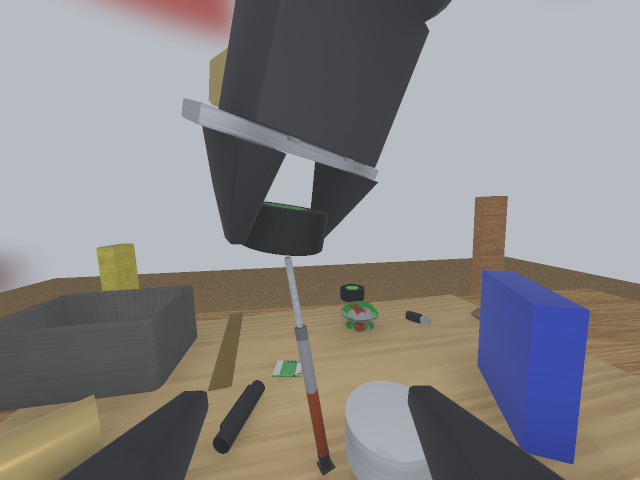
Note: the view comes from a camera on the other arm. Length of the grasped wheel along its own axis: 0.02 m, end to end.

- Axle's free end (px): [287, 257]
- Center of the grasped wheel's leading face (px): [280, 244]
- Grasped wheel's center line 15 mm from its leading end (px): [284, 215]
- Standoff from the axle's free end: 6.8 mm
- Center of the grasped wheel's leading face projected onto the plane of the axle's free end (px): [283, 256]
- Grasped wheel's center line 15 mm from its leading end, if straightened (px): [275, 215]
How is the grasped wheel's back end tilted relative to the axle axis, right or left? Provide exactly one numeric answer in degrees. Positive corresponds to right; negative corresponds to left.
17
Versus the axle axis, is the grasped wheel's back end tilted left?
No
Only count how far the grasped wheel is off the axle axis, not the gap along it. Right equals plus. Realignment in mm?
2.1 mm
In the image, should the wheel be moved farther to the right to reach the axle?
Yes
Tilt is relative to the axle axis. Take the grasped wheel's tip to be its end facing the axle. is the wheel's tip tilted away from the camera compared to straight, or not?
yes
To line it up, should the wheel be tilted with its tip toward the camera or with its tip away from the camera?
Tilt it 3° with its tip toward the camera.
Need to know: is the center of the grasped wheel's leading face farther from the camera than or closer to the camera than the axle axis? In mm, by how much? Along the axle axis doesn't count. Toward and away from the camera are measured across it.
Unclear from this view: somewhere between 4.0 mm closer and 6.0 mm farther. I'd look again from closer, or from another side.
